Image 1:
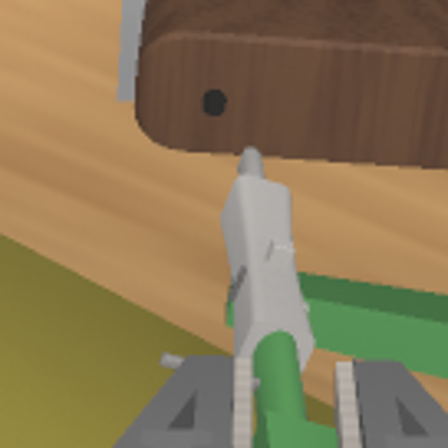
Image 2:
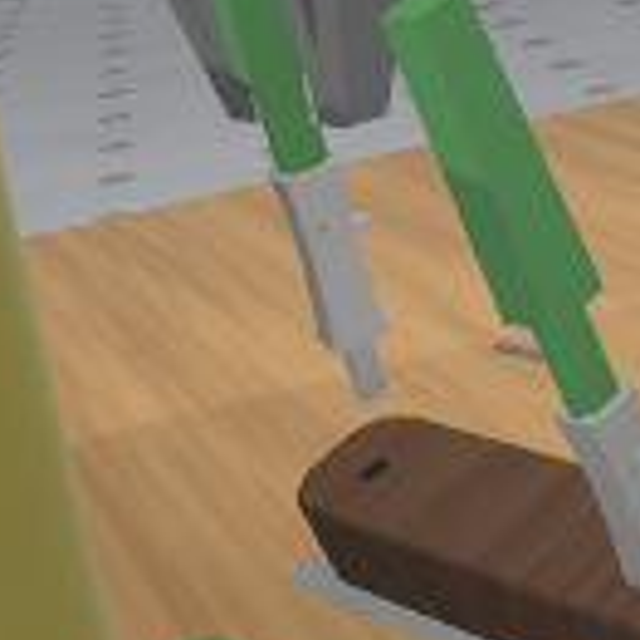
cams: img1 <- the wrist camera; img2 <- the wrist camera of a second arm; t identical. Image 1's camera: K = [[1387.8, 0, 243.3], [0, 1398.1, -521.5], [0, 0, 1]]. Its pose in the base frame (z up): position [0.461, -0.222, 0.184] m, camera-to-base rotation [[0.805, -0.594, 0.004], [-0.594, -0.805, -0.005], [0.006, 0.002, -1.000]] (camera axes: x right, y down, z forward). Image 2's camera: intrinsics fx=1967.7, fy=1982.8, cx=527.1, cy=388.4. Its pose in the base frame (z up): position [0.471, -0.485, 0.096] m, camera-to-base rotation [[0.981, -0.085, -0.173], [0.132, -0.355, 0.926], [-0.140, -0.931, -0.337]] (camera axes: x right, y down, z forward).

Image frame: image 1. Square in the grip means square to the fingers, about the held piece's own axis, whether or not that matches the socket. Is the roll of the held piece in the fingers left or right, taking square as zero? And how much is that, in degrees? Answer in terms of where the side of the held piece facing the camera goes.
Unclear from this view: probably between 16° right and 49° right. I'd look again from closer, or from another side.
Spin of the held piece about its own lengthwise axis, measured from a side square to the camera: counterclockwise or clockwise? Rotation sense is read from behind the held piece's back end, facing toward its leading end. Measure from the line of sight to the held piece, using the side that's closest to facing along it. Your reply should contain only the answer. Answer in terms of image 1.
clockwise
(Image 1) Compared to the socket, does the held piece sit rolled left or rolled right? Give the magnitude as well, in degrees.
Hard to tell from this view: somewhere between 3° right and 36° right. A closer look or another angle would help.
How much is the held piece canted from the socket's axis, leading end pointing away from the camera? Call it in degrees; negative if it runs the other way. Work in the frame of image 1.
7
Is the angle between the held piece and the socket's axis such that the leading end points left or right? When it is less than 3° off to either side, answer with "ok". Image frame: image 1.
left
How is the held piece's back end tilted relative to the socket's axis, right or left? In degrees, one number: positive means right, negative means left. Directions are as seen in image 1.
5
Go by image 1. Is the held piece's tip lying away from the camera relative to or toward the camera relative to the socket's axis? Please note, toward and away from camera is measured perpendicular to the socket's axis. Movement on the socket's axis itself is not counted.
toward
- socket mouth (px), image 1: x=214, y=103
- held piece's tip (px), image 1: x=248, y=155
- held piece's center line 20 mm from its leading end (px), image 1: x=265, y=287
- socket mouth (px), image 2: x=374, y=470
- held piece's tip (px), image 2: x=373, y=398
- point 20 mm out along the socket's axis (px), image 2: x=301, y=328
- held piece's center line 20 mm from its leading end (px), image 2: x=325, y=238
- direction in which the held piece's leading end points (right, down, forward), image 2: [0.21, 0.84, 0.50]
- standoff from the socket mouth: 10 mm
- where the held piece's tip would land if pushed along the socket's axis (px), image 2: x=407, y=467
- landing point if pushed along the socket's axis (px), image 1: x=249, y=93
